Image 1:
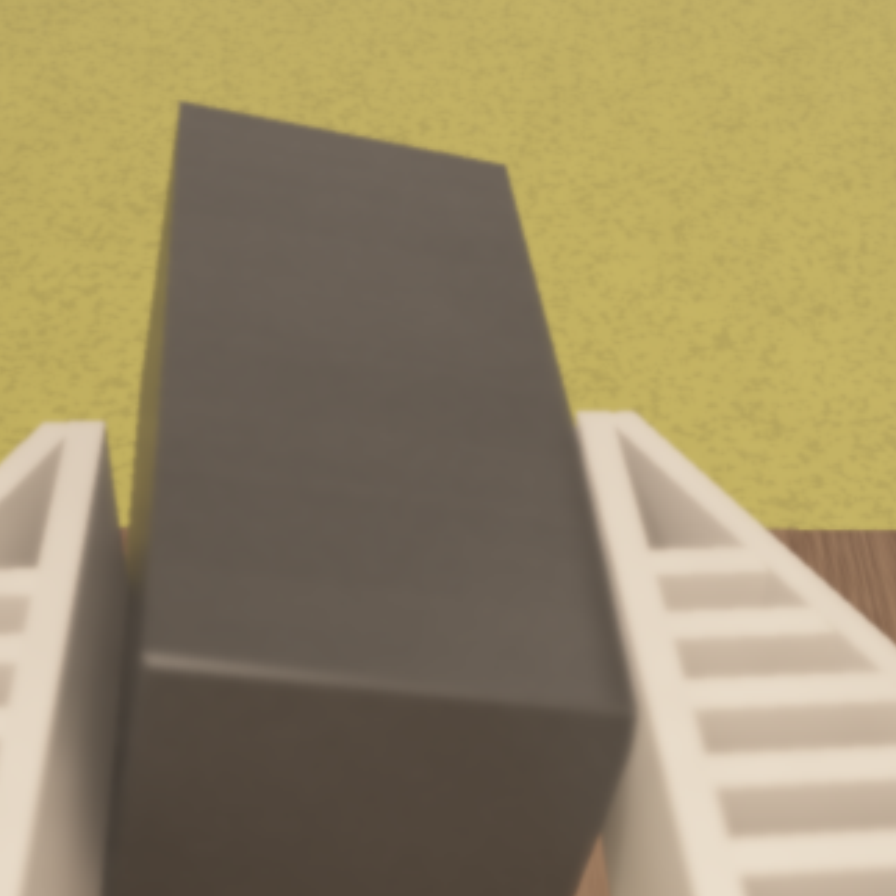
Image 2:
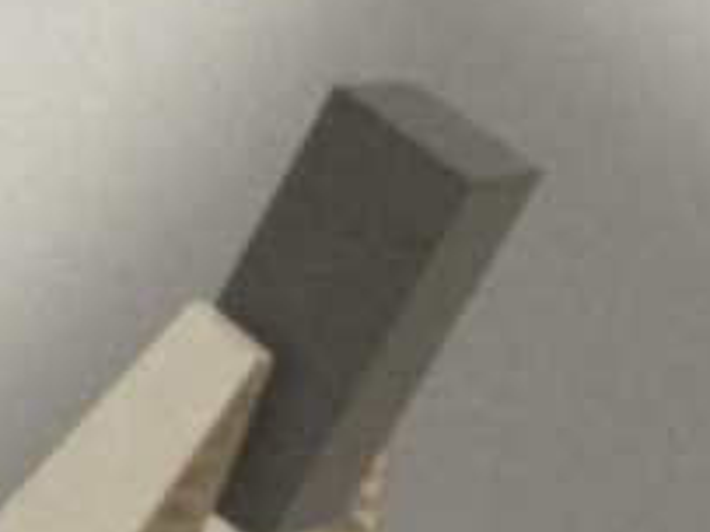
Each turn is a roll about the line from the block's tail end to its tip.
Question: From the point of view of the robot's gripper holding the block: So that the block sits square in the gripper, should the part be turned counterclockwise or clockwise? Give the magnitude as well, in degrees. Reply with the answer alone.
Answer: 12.3 degrees counterclockwise
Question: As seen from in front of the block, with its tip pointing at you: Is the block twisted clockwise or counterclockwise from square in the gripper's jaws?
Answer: counterclockwise
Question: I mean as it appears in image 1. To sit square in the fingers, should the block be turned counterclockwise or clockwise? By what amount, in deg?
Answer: 12.3 degrees counterclockwise
